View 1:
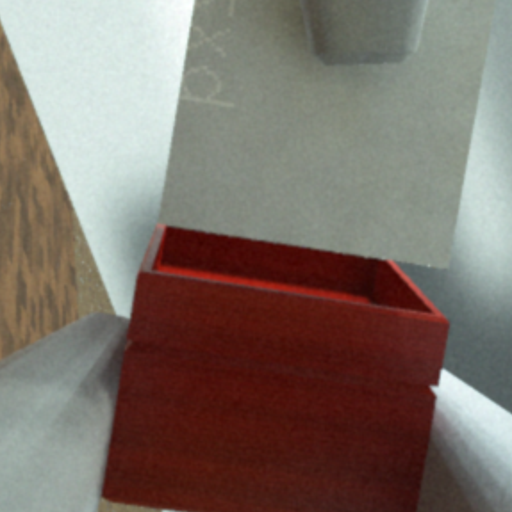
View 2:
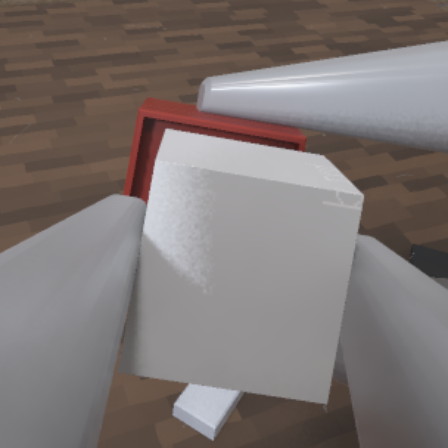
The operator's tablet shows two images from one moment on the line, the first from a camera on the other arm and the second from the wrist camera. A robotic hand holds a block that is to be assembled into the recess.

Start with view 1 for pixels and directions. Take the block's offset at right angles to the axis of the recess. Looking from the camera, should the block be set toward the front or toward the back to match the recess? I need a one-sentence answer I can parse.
It should be set toward the back.

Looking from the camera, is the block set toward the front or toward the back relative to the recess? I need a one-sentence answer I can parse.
It is set toward the front.

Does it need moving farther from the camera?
Yes.
